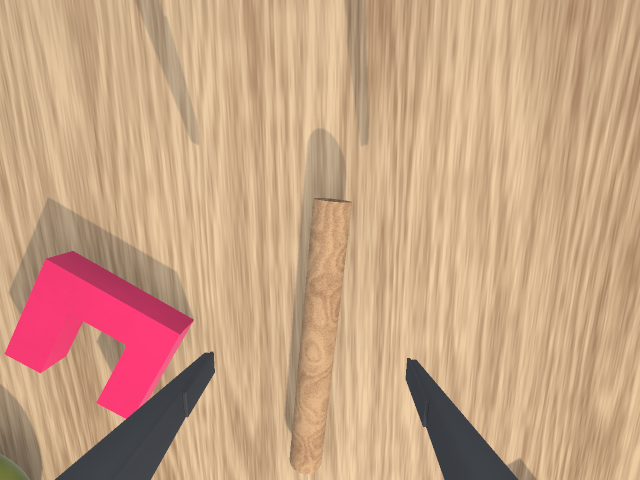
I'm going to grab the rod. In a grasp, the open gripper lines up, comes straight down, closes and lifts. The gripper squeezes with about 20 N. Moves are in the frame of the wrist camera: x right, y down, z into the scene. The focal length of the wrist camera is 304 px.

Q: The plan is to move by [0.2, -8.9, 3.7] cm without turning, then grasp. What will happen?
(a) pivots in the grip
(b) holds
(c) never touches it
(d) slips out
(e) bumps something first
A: b

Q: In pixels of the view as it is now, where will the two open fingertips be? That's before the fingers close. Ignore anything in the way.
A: [238, 200] and [393, 203]

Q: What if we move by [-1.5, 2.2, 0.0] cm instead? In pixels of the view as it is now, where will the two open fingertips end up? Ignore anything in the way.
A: [185, 403] and [376, 410]

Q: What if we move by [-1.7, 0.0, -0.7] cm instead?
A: [175, 367] and [375, 374]

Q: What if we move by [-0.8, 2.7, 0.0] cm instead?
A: [200, 412] and [391, 420]

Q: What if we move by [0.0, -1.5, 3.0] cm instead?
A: [231, 318] and [392, 323]

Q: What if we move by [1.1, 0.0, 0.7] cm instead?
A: [239, 356] and [423, 363]

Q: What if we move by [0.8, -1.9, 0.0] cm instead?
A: [229, 325] and [420, 331]

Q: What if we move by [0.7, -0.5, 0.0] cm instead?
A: [228, 351] and [420, 358]
